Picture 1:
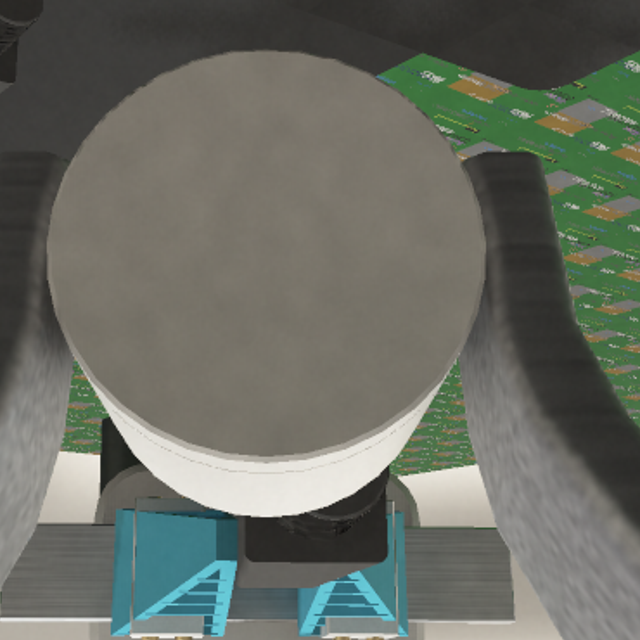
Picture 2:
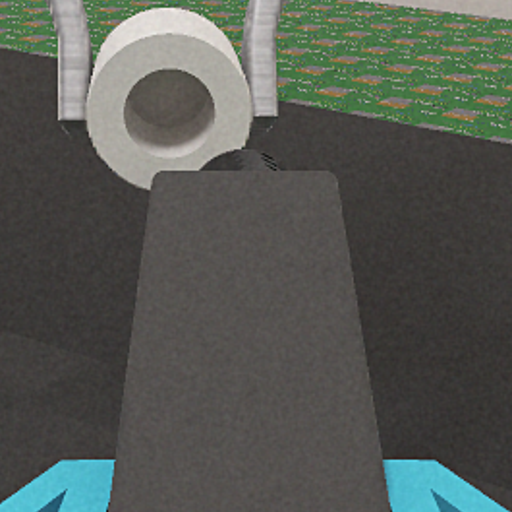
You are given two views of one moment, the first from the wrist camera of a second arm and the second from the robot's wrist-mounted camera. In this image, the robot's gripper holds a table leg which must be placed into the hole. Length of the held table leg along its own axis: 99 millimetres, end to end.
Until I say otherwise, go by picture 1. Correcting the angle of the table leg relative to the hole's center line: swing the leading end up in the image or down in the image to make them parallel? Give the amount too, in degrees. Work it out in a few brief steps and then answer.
Leading end at [334, 462]
50 mm back along its center line: [298, 513]
If it were straight, that would be at [319, 510]
The difference has a component of 3.7 px down in the image
At about 5.79 px/mm, that's 3.7 / 5.79 = 0.6 mm
Its rear end leans asin(0.6 / 50) = 1° that way, so its leading end points up in the image
Answer: 1° down
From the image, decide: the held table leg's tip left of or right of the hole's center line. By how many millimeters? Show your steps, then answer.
Leading end at [334, 462], hole at [266, 348]
Gap along the axis ≈ 57.1 mm
Pushed straight in, it lands at [367, 359]
Its miss has a component of 100.9 px right
Scale that way ≈ 10.81 px/mm
Offset = 100.9 / 10.81 = 9.3 mm
Answer: 9.3 mm right
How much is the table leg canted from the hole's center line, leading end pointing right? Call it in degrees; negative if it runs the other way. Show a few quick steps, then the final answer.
Leading end at [334, 462]
50 mm back along its center line: [298, 513]
If it were straight, that would be at [319, 510]
The difference has a component of 20.7 px left
At about 5.69 px/mm, that's 20.7 / 5.69 = 3.6 mm
Its rear end leans asin(3.6 / 50) = 4° that way, so its leading end points right
Answer: +4
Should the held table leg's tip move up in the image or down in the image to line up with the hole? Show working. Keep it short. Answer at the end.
Leading end at [334, 462], hole at [266, 348]
Gap along the axis ≈ 57.1 mm
Pushed straight in, it lands at [367, 359]
Its miss has a component of 10.6 px down in the image
Scale that way ≈ 10.51 px/mm
Offset = 10.6 / 10.51 = 1.0 mm
Answer: up
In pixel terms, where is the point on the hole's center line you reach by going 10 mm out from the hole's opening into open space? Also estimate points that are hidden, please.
[266, 374]
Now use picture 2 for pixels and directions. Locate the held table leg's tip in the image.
[243, 201]
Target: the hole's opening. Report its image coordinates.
[169, 113]
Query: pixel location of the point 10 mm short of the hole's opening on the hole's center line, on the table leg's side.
[170, 127]
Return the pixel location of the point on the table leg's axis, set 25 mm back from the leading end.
[244, 264]
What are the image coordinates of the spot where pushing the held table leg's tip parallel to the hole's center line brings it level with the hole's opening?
[220, 107]
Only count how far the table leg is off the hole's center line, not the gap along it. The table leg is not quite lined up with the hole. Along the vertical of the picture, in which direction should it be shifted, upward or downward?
Downward
